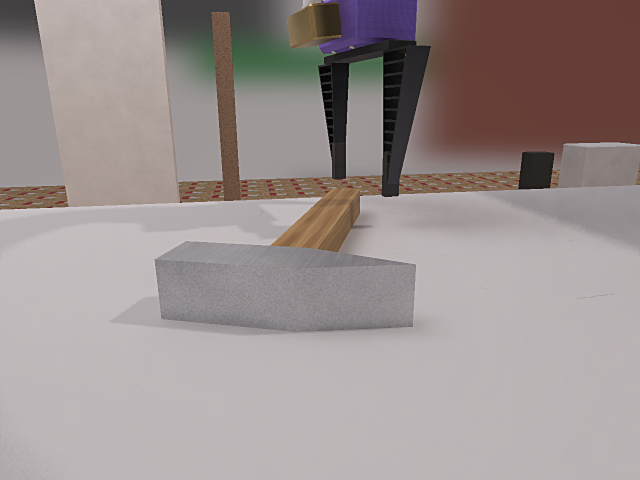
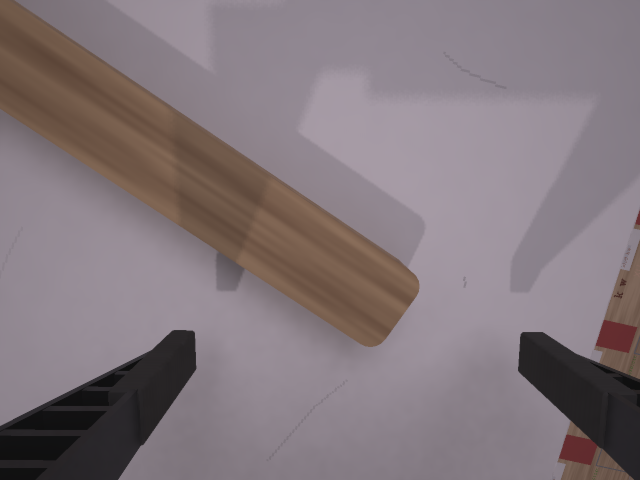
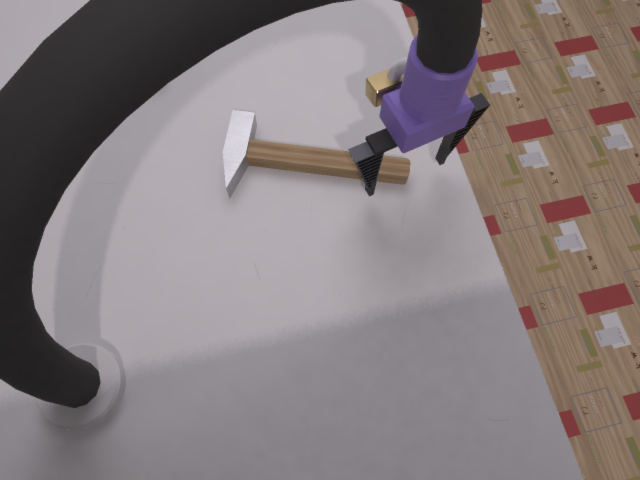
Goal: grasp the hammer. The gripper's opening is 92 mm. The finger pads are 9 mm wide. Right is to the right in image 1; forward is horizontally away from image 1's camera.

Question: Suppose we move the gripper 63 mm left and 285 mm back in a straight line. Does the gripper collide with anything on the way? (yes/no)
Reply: yes
